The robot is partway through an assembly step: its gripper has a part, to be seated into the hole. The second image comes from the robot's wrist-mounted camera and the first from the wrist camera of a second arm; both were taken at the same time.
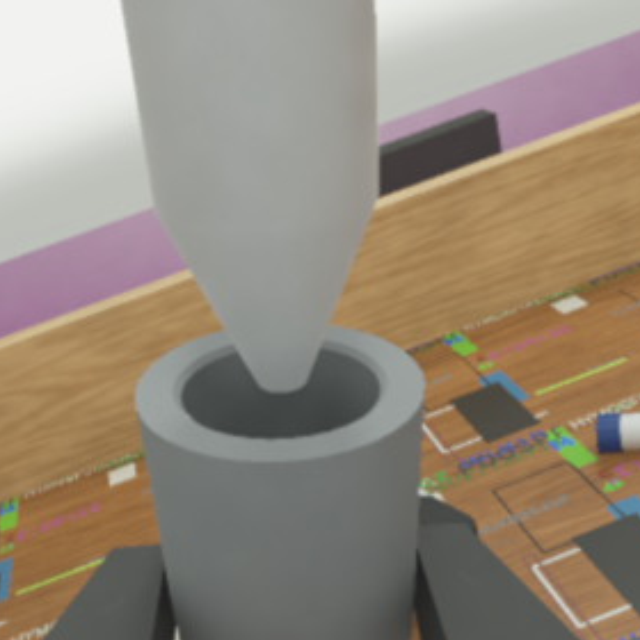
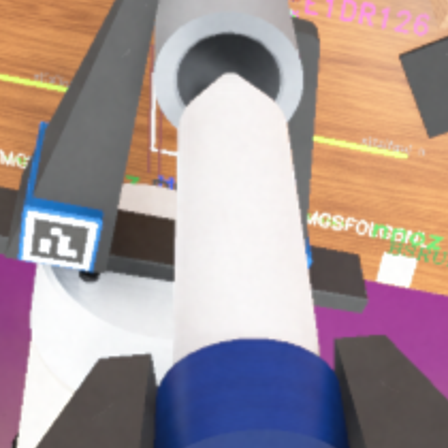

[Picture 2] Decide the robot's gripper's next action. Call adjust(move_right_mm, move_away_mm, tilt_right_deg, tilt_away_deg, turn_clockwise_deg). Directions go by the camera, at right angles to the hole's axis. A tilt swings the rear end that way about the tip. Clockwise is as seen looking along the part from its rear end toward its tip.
adjust(-0.2, 0.0, 1, 1, 0)
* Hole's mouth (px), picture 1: [280, 383]
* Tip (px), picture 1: [282, 380]
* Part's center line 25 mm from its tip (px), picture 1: [256, 87]
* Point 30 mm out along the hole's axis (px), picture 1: [256, 15]
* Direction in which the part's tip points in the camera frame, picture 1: [0.04, 0.78, 0.62]
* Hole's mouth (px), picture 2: [229, 84]
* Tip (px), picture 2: [230, 84]
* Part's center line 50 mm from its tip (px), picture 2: [241, 266]
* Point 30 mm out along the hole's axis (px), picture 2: [238, 183]
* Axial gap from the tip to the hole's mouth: 0.2 mm
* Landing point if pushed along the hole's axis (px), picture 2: [230, 84]
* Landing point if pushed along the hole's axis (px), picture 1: [282, 382]
